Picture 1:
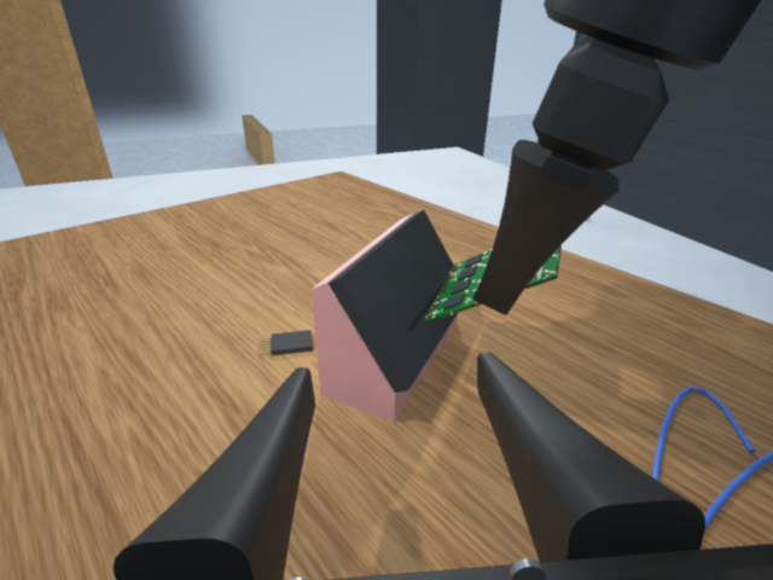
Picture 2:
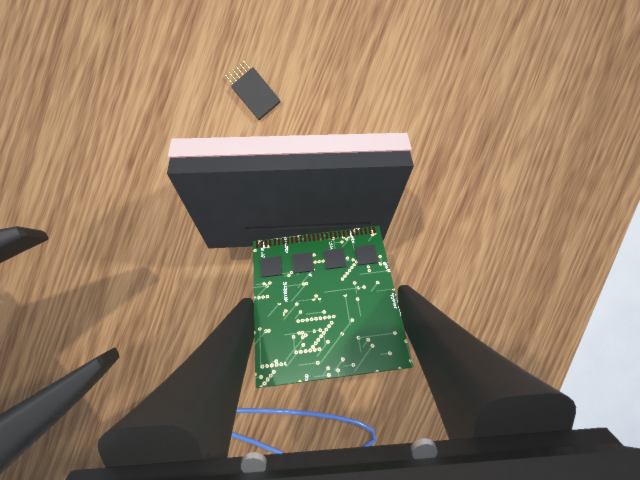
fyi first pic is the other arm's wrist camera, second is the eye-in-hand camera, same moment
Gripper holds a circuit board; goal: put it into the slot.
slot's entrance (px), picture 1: [432, 300]
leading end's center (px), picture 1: [441, 290]
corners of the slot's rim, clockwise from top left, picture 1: [450, 273], [452, 278], [410, 333], [407, 327]
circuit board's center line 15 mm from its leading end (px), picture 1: [466, 281]
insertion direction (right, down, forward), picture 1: [-0.75, 0.29, 0.59]
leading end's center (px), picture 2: [316, 233]
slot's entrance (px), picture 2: [309, 226]
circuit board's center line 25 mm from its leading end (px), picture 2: [322, 283]
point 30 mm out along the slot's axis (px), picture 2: [313, 284]
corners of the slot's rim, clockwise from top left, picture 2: [245, 227], [372, 221], [371, 225], [246, 230]
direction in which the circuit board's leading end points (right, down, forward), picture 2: [-0.12, -0.86, 0.49]
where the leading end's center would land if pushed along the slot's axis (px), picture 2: [315, 223]
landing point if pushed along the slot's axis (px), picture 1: [432, 294]

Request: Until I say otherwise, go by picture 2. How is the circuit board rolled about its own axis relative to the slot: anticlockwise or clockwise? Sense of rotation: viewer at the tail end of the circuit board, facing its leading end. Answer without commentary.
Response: anticlockwise

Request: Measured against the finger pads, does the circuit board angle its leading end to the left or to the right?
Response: left

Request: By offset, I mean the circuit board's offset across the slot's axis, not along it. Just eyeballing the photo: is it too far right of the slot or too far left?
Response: It's too far right.

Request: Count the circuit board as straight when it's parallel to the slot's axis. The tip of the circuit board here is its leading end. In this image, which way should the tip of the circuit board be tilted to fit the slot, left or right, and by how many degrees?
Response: Right, 2.7 degrees

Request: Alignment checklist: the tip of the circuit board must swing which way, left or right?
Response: right

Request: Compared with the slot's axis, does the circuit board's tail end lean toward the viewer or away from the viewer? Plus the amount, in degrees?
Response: toward, 0.3°

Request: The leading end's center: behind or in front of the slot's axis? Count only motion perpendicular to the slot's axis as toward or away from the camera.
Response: in front

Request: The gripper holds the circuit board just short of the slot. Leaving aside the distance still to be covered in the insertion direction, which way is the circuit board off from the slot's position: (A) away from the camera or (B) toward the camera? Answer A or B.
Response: B

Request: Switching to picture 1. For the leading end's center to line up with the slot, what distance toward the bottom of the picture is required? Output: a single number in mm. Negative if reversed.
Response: 3
